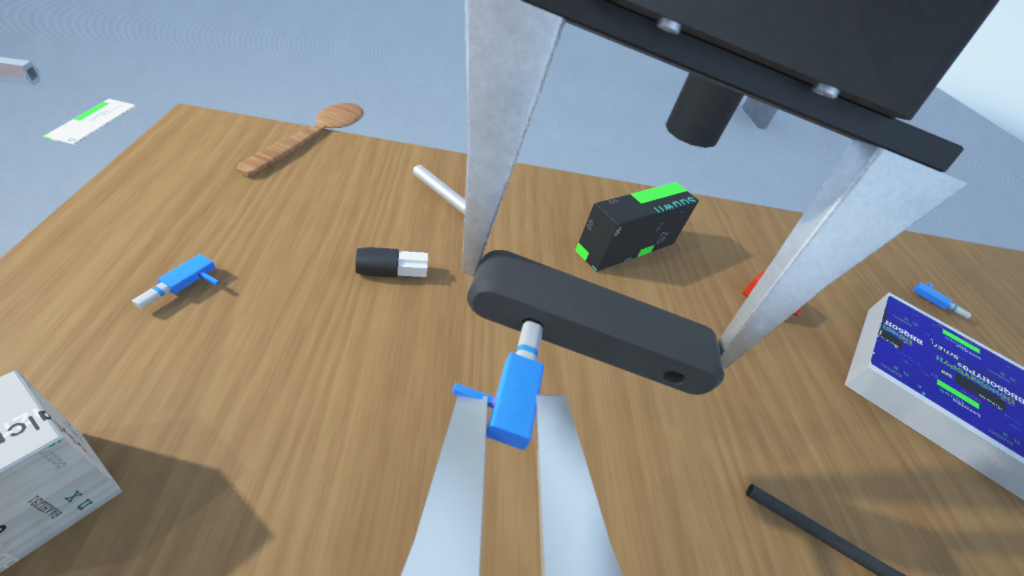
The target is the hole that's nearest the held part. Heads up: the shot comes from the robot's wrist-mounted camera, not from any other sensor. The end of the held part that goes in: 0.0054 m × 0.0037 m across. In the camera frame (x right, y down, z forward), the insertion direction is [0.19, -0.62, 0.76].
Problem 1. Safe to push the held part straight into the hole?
Yes. It's lined up and straight, so guide it straight in.

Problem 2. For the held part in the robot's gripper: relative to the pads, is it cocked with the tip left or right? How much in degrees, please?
11° right

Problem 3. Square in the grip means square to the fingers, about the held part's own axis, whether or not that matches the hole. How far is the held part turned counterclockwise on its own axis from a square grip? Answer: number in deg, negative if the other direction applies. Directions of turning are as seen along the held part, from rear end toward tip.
-18

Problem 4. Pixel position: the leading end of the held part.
(533, 327)

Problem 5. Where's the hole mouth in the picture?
(532, 325)

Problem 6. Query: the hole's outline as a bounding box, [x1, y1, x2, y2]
[521, 318, 543, 332]

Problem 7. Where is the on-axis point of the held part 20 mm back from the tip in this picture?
(519, 386)

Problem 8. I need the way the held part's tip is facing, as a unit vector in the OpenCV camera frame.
[0.19, -0.62, 0.76]

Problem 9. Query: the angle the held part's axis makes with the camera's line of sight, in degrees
45

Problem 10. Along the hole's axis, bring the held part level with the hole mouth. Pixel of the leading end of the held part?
(533, 325)
